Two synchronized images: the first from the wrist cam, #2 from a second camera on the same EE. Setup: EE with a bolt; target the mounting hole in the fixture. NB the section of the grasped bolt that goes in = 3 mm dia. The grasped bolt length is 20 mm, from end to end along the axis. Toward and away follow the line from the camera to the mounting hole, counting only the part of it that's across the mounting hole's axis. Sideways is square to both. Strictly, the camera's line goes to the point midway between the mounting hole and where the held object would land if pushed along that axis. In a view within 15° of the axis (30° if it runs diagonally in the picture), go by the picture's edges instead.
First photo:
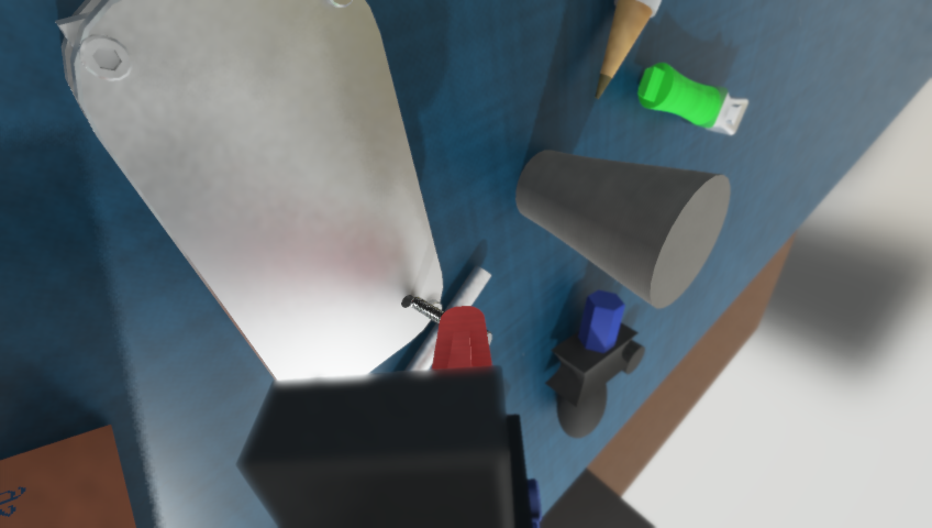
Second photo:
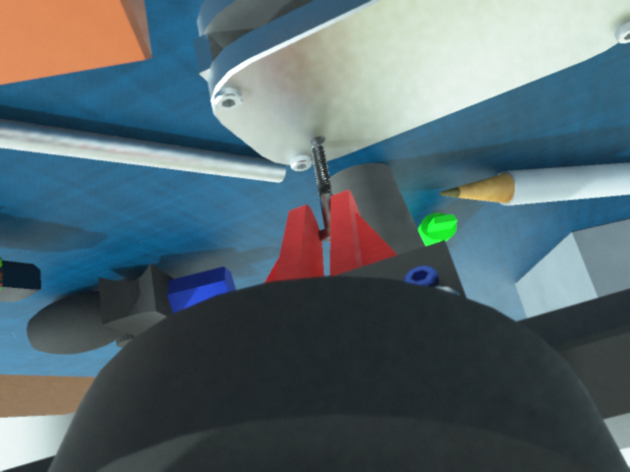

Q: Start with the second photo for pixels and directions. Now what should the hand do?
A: Tilt the bolt's rear end 3.8° right and 11.2° toward the camera, pivoting on its tip. Shift the bolt 0.5 mm right and 1.7 mm toward the camera. Then push it straight in.
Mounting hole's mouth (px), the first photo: [407, 301]
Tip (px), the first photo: [414, 301]
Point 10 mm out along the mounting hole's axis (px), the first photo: [434, 323]
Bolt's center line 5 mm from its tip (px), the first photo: [431, 311]
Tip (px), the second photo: [317, 146]
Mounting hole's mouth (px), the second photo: [318, 140]
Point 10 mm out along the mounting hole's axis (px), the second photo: [329, 183]
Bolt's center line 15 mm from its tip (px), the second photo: [329, 216]
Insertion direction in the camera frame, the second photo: [-0.21, -0.92, 0.34]
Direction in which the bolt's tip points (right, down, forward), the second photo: [-0.17, -0.98, 0.15]
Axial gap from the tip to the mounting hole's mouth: 0.4 mm
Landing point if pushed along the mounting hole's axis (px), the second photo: [316, 145]
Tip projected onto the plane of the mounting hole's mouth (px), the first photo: [413, 300]
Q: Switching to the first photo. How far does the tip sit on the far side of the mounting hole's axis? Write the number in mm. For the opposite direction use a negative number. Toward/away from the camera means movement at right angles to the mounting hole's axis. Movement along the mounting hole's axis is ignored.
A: +1.5
